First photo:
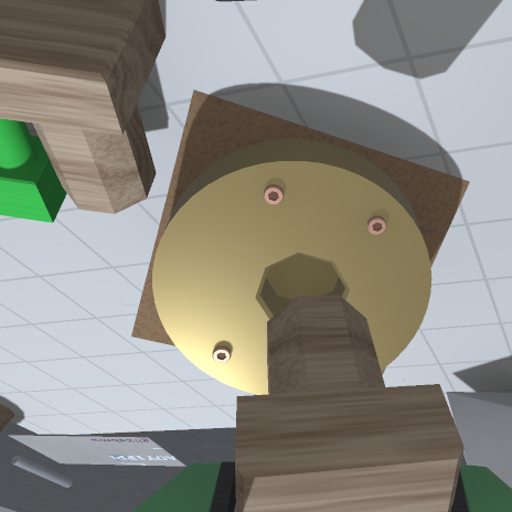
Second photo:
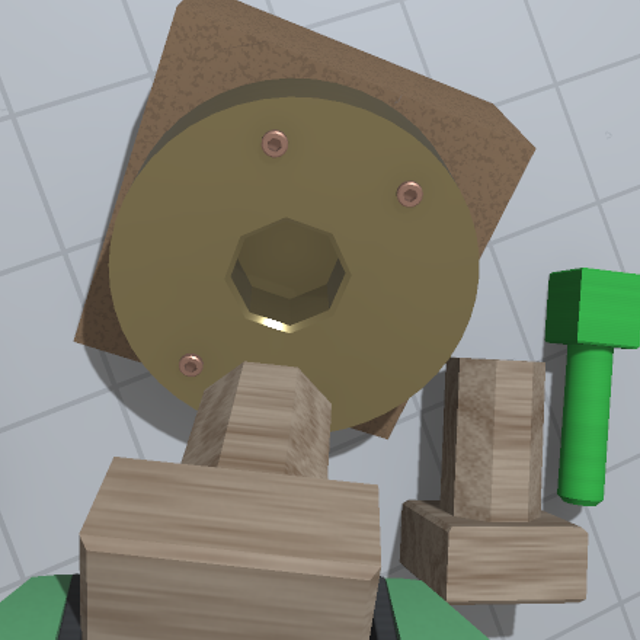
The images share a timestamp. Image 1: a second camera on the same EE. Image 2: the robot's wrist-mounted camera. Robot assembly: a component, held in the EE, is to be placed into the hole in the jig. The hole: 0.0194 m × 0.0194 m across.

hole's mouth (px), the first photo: (302, 293)
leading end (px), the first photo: (316, 336)
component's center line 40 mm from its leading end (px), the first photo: (342, 500)
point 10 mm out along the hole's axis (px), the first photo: (302, 315)
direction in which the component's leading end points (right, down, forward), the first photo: [-0.22, -0.47, 0.85]
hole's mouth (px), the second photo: (288, 277)
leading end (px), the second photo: (266, 419)
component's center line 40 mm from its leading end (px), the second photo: (229, 618)
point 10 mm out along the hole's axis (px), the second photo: (288, 301)
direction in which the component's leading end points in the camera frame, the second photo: [0.03, -0.40, 0.91]
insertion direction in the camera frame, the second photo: [-0.04, -0.43, 0.90]
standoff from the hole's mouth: 32.1 mm
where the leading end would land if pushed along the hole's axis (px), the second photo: (270, 322)
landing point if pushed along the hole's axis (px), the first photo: (314, 259)
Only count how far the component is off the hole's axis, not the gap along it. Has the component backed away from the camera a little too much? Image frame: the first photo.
No
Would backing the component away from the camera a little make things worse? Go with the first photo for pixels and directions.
No
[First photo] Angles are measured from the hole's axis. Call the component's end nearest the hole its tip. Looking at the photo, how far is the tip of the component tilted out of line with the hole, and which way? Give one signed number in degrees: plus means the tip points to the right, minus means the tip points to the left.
-4°
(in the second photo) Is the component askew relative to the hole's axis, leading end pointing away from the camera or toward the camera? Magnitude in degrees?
away, 1°
